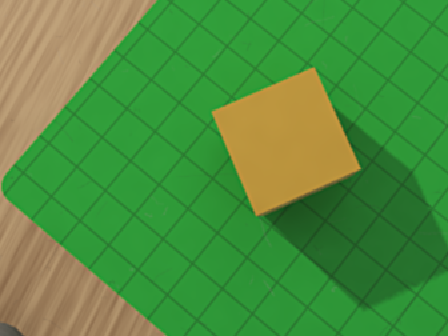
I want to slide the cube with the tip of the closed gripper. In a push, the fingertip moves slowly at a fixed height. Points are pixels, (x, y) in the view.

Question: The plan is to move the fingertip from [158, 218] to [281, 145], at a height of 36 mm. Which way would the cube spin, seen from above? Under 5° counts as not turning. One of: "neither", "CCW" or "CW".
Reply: neither

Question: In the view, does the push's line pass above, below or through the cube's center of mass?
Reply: Through it

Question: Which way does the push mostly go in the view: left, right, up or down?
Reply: right
